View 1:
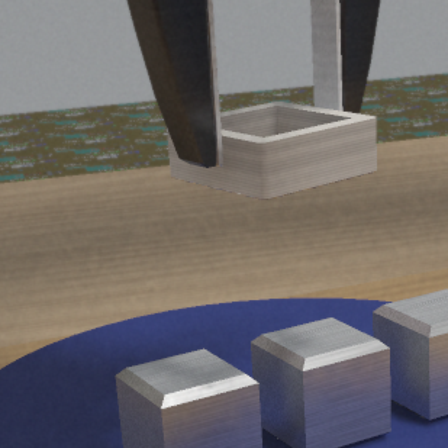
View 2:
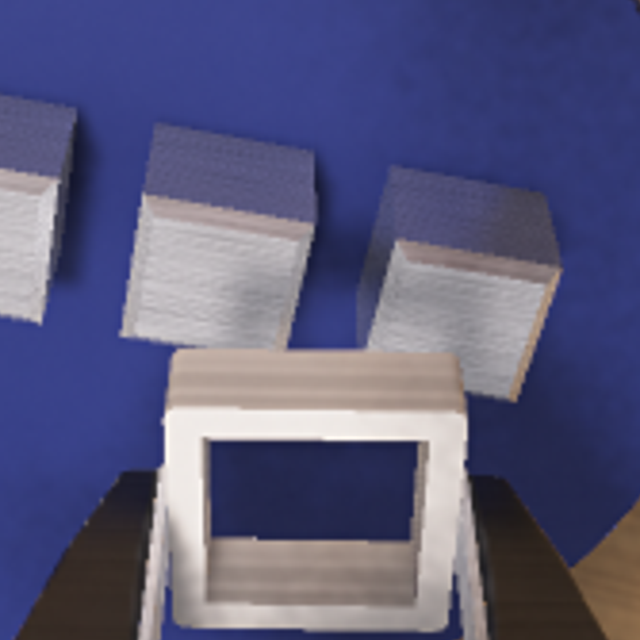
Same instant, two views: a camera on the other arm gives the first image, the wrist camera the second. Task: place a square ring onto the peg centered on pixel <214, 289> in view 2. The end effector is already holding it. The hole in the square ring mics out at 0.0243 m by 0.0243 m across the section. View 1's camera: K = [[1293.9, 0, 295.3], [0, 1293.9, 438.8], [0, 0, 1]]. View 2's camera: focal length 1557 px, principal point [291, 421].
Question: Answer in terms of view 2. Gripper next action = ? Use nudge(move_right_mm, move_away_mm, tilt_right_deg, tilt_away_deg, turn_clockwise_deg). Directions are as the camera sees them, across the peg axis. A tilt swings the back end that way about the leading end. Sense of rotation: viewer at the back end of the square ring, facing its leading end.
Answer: nudge(-13.5, 3.1, 0, 0, 10)
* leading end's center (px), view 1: [273, 174]
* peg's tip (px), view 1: [319, 337]
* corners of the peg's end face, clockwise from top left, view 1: [261, 334], [331, 317], [377, 339], [305, 358]
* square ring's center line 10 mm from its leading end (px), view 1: [271, 127]
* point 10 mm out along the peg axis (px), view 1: [317, 296]
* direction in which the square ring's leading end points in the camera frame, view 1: [0.04, 0.91, 0.42]
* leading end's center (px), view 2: [312, 462]
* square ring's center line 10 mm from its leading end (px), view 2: [313, 518]
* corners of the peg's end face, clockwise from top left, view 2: [154, 216], [297, 241], [271, 358], [134, 335]
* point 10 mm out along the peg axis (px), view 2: [210, 330]
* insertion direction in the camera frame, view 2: [0.01, -0.61, 0.80]
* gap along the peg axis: 4.1 cm
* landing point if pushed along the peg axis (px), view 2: [312, 275]
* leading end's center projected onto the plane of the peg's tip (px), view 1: [282, 355]
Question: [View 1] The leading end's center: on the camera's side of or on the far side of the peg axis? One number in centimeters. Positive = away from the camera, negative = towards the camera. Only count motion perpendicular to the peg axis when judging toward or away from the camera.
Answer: -1.1
